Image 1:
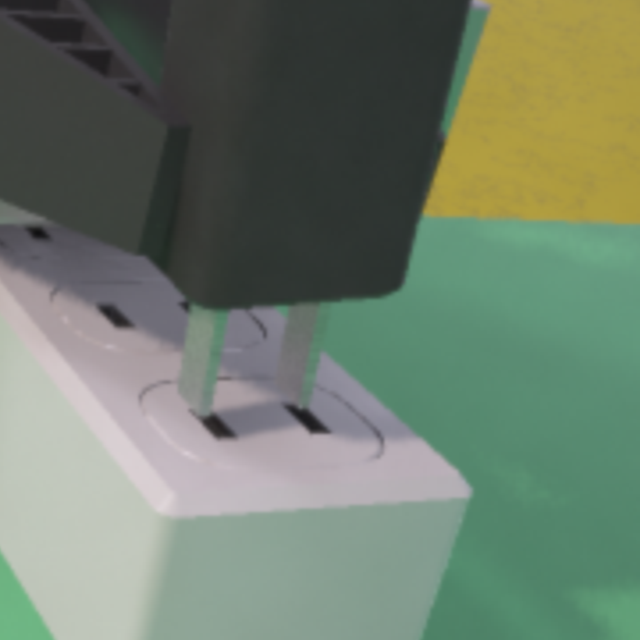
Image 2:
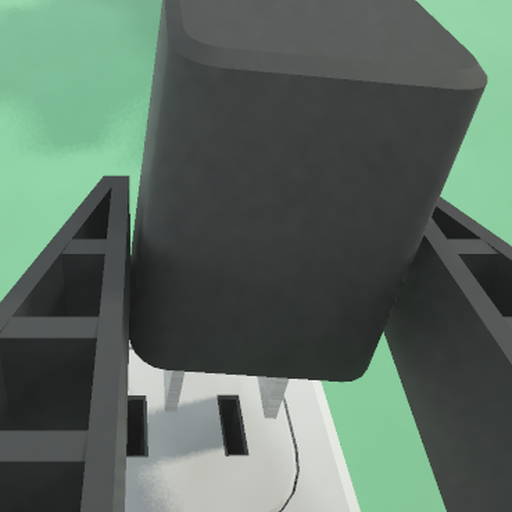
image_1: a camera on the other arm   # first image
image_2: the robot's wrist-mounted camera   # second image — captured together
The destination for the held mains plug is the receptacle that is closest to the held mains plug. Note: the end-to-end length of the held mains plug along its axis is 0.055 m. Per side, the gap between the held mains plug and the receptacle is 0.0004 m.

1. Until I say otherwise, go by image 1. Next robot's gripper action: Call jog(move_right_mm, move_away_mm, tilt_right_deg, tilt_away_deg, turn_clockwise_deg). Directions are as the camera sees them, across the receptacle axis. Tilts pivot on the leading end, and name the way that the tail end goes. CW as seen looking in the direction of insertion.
jog(2.6, 3.8, 3, 2, -2)
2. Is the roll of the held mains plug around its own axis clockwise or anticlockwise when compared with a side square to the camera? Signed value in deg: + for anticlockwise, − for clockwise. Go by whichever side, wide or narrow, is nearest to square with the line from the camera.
30
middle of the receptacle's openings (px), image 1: [260, 420]
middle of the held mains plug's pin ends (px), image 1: [242, 401]
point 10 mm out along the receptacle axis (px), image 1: [279, 347]
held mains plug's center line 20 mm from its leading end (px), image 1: [271, 246]
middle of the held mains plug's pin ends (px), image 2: [217, 392]
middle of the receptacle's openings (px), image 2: [184, 424]
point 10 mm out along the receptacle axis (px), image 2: [189, 375]
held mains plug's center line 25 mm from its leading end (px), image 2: [252, 253]
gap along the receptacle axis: 0.0039 m
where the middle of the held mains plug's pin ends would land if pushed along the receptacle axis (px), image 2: [214, 410]
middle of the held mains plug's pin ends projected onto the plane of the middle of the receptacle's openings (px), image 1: [235, 429]
